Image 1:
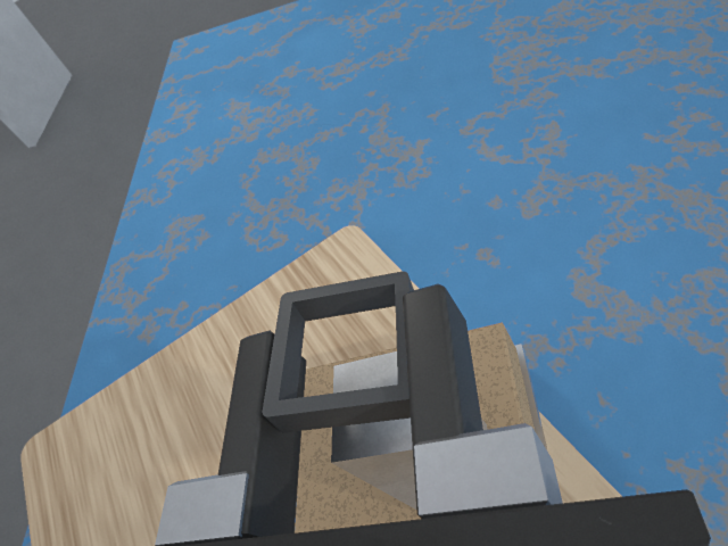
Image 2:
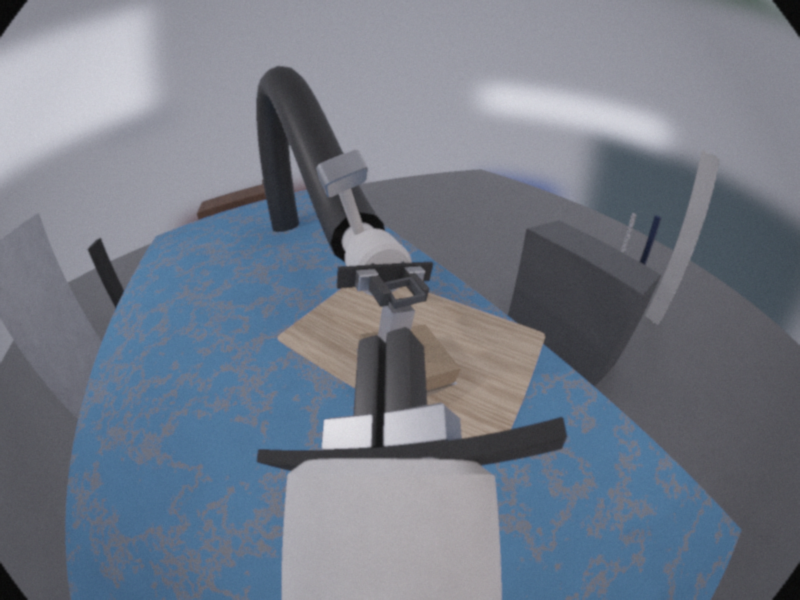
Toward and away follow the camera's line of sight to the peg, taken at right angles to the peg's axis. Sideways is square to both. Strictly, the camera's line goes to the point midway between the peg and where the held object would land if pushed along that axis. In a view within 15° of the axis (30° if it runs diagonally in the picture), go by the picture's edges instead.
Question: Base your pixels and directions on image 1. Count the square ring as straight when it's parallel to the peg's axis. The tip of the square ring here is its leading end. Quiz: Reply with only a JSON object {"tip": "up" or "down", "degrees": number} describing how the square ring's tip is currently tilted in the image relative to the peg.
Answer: {"tip": "down", "degrees": 9.3}

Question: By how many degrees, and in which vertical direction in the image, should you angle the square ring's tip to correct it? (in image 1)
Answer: 9.3° up

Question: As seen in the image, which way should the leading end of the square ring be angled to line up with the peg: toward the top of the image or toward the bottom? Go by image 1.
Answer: top

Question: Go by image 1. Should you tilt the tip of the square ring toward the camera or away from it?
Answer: toward

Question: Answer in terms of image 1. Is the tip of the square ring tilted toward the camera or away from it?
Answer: away

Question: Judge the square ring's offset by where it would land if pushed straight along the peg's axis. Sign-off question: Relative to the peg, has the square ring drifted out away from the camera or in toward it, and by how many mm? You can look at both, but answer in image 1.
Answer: Out away from the camera, 3 mm

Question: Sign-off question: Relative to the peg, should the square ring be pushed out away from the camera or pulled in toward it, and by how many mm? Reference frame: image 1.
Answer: In toward the camera, 3 mm

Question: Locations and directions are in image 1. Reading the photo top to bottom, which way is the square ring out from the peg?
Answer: Toward the top
